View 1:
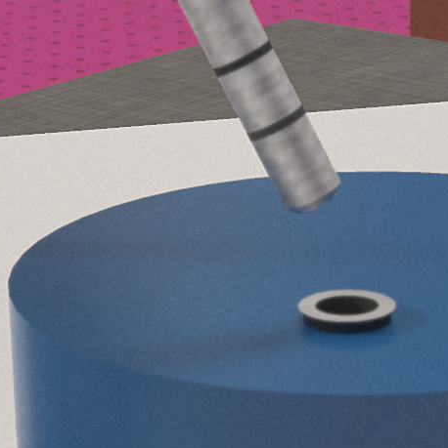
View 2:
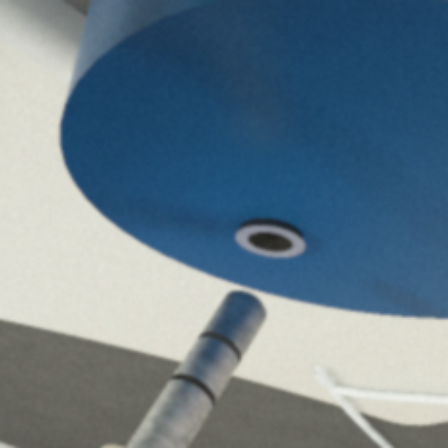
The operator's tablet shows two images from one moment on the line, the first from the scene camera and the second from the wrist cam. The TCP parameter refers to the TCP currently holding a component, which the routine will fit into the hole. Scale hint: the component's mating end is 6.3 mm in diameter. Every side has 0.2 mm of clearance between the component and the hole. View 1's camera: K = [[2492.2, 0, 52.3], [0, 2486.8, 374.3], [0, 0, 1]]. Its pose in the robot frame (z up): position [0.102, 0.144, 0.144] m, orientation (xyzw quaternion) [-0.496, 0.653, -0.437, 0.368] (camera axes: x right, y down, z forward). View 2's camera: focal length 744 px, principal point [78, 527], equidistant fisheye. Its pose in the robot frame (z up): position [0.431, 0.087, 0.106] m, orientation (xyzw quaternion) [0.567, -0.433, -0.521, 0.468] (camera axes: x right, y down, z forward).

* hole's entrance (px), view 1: [346, 305]
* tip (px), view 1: [317, 203]
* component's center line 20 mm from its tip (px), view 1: [229, 31]
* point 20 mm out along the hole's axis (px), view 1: [345, 120]
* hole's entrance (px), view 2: [270, 241]
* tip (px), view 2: [248, 302]
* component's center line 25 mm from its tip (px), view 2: [160, 442]
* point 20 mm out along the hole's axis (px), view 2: [252, 372]
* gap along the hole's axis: 11 mm
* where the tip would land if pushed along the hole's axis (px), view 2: [258, 232]
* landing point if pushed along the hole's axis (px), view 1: [318, 302]
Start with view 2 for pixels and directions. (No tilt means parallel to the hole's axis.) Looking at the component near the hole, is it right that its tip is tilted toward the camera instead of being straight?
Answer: No
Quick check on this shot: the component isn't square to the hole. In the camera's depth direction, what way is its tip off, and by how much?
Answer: Away from the camera, 19°
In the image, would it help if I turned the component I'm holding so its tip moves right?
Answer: No
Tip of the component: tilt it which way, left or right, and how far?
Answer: 18° to the left
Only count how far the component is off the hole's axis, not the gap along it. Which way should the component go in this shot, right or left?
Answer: It should go right.
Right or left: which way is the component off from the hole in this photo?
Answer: It's off to the left.
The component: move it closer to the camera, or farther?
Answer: Farther
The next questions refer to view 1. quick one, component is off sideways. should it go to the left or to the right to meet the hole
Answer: to the right
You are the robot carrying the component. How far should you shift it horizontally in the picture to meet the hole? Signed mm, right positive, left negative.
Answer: +3 mm
